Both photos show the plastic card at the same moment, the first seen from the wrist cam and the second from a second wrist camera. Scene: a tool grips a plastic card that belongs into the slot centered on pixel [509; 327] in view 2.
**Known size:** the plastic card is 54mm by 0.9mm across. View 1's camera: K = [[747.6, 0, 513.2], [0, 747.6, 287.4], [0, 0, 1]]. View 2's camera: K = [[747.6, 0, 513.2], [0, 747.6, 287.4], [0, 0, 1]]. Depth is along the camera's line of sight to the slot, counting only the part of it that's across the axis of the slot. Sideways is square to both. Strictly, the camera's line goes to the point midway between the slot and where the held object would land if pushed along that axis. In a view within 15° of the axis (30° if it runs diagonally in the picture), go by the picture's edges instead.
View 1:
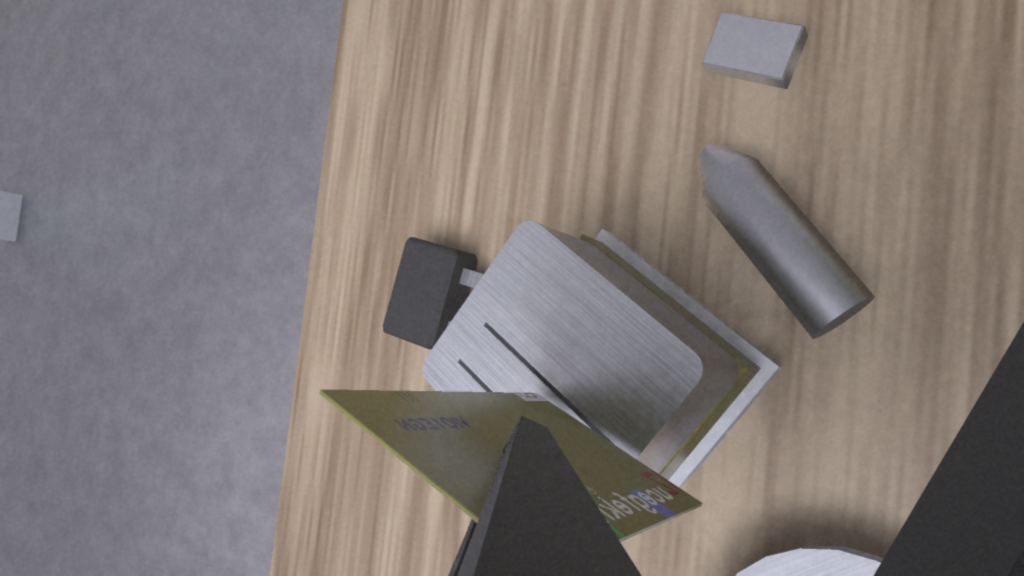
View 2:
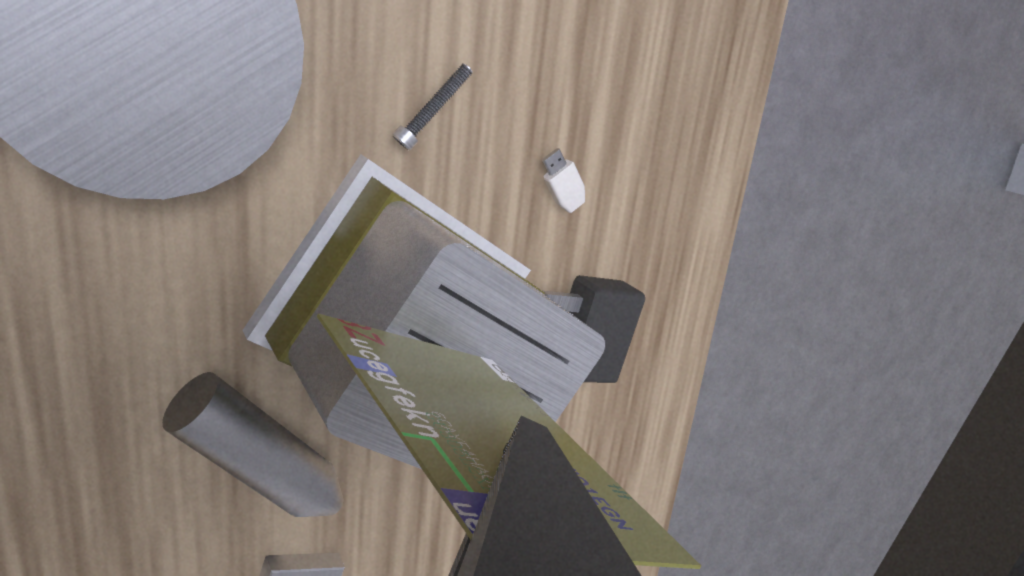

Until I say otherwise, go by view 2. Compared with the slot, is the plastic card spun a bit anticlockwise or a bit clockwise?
anticlockwise

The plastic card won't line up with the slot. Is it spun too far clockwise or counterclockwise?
It's spun 11° too far counterclockwise.

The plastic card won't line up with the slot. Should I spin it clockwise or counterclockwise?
Spin it 11° clockwise.

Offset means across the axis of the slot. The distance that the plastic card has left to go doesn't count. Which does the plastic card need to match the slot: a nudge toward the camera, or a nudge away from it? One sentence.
It needs a nudge away from the camera.

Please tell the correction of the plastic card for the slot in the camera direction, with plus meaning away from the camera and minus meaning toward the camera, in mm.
+23.3 mm

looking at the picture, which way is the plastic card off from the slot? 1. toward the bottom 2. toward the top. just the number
1

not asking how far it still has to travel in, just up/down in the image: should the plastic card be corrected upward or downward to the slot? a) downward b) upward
b

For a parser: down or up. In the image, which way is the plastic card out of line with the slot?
down
